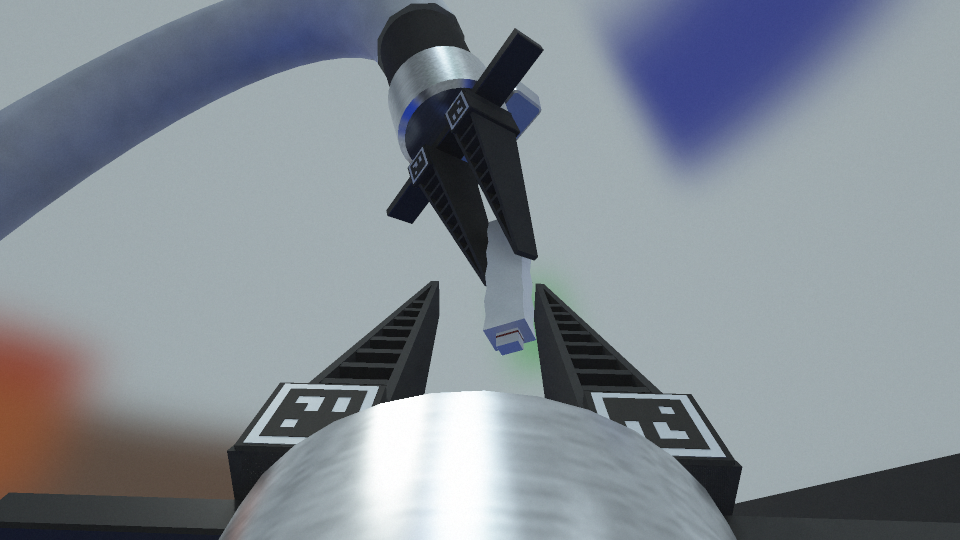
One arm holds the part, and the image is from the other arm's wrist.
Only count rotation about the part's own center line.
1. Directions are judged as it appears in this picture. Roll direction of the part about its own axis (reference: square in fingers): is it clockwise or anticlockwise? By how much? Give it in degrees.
30.7 degrees clockwise
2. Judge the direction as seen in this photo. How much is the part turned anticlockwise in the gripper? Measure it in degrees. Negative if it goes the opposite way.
-30.7
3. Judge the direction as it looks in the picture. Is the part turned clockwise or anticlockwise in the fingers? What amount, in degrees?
30.7 degrees clockwise
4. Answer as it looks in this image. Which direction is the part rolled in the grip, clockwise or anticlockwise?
clockwise
